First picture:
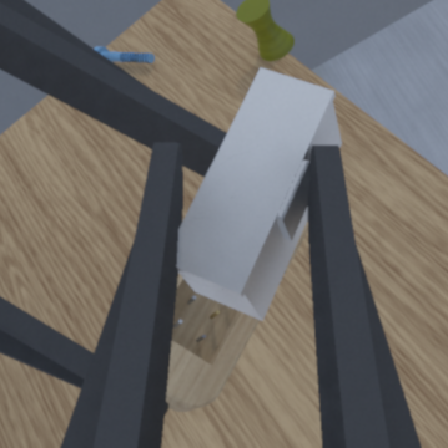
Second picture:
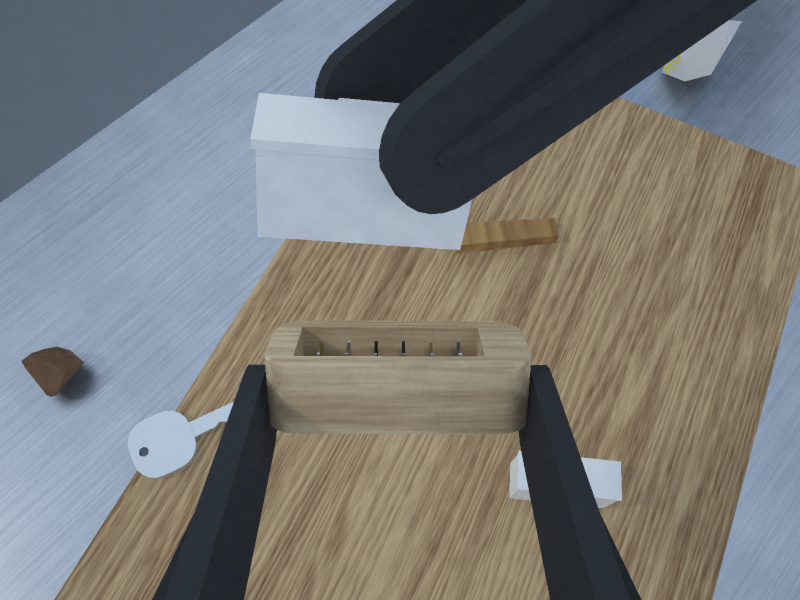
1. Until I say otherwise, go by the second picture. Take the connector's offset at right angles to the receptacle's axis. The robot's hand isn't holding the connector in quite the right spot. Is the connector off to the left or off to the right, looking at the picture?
It's off to the left.
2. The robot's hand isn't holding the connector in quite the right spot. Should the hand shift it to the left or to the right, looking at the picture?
It should shift it to the right.
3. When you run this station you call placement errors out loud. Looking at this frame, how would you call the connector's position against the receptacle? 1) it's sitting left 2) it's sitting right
1
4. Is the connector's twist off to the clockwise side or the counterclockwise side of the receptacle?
counterclockwise
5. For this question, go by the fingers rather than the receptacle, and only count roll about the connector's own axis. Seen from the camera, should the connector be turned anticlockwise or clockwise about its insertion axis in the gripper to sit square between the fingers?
Anticlockwise
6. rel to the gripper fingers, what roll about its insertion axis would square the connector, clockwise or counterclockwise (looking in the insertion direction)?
counterclockwise
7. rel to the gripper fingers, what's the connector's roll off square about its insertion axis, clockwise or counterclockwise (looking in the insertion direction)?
clockwise
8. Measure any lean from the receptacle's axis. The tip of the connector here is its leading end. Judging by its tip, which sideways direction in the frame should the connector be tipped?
Right
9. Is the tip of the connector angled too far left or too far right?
Too far left
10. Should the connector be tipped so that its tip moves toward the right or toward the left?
Its tip should move toward the right.
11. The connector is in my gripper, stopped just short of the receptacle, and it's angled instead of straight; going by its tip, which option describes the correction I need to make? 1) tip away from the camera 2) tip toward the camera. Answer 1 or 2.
2
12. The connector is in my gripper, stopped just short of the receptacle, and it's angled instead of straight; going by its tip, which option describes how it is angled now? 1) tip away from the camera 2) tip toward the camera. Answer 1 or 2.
1
